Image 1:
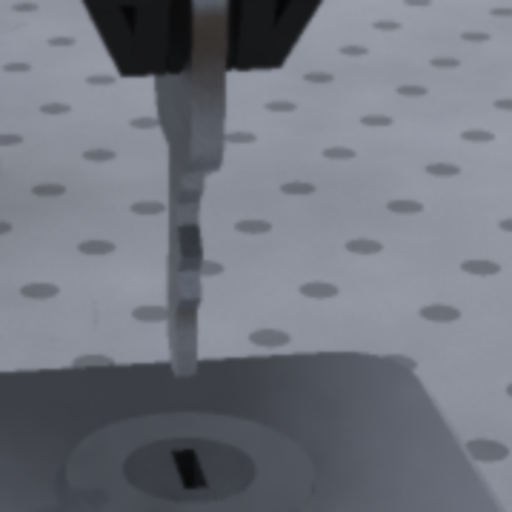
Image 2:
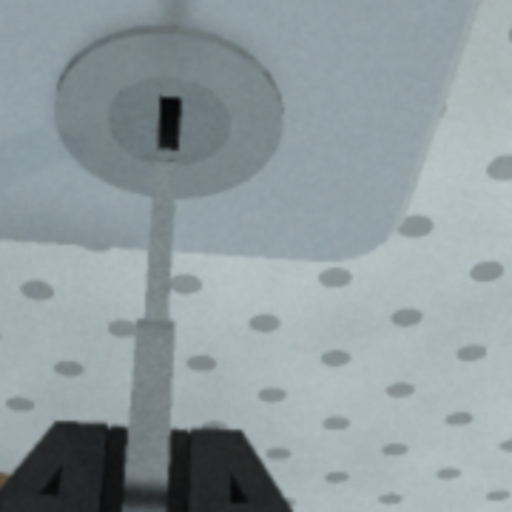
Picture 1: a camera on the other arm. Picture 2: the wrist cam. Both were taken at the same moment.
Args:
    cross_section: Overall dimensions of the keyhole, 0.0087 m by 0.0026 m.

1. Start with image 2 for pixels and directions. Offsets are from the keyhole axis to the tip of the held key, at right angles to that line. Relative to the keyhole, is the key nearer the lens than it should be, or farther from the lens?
Nearer

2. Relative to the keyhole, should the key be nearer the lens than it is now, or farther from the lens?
Farther

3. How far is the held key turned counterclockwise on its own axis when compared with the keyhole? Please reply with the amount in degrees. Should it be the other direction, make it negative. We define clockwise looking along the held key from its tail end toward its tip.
0

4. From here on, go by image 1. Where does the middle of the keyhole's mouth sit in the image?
(189, 469)

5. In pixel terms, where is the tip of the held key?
(183, 370)

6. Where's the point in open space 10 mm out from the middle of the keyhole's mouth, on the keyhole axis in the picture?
(190, 386)

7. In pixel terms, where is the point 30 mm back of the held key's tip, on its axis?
(187, 105)

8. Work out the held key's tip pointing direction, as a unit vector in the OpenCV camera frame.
[0.04, 0.90, 0.43]

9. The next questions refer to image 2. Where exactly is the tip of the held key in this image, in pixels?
(165, 167)

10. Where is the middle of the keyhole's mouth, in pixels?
(169, 123)

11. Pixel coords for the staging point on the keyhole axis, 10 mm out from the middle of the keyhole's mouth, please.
(165, 187)

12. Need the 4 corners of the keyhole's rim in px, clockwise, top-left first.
(159, 95), (182, 97), (178, 150), (157, 148)

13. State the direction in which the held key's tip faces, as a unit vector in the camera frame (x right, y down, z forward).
[-0.01, -0.82, 0.57]

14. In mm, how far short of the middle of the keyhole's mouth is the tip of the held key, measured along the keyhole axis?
10 mm

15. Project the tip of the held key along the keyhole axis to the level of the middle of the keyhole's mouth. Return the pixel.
(169, 101)

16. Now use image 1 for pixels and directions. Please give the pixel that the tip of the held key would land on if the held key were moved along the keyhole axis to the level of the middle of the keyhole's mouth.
(182, 453)

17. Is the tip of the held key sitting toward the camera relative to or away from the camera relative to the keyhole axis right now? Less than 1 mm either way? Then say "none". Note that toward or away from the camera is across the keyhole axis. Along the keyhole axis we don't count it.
Away

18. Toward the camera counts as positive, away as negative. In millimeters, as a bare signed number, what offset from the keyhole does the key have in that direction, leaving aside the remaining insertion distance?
-3
